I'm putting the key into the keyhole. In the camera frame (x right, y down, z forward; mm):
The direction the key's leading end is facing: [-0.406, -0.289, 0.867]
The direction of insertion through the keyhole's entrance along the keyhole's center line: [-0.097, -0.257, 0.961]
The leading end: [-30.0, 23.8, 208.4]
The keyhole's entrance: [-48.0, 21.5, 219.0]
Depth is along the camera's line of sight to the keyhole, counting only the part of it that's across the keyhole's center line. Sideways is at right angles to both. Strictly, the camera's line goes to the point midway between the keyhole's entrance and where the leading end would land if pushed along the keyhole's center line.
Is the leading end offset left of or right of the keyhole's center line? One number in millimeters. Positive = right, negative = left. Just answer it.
16.2

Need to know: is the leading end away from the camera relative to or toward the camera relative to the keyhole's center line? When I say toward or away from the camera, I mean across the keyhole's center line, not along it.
toward

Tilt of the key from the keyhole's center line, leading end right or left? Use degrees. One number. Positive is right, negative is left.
-19
